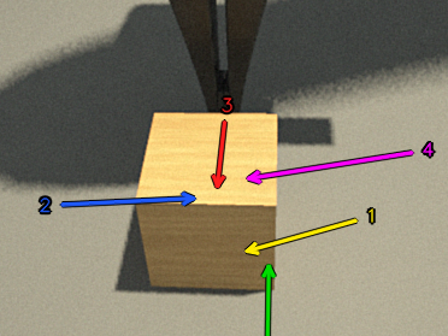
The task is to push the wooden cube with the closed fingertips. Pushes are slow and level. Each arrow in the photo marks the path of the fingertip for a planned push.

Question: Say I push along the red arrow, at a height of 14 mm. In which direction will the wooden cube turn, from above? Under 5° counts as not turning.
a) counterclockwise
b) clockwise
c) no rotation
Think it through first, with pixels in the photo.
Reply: The push goes from (224, 122) to (217, 186).
In the photo, it goes mostly down.
The center of mass is at (213, 200). Projected to the push's height, it's at (214, 212).
The push's line passes through the center of mass.
Pushing down, through the center of mass, slides it with almost no turn.
Answer: c
